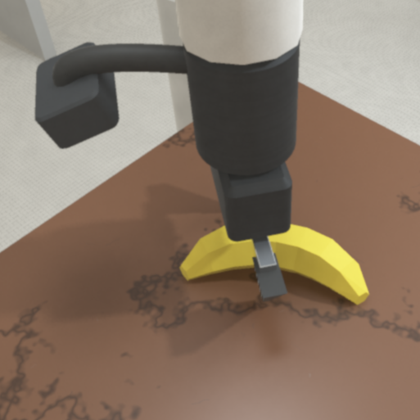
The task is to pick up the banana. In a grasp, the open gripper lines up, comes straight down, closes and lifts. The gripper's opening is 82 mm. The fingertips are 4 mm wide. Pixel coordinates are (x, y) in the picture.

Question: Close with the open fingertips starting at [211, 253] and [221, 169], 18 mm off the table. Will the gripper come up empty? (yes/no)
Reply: yes
